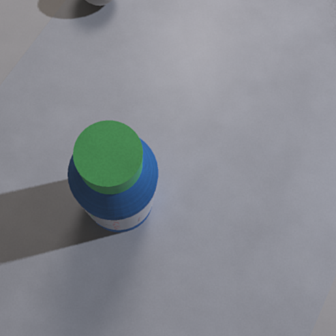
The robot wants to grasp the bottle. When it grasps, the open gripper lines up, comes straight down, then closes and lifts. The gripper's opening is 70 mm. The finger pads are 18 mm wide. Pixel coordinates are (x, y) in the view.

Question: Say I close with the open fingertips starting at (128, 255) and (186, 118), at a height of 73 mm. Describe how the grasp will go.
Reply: It slips out as the fingers close.
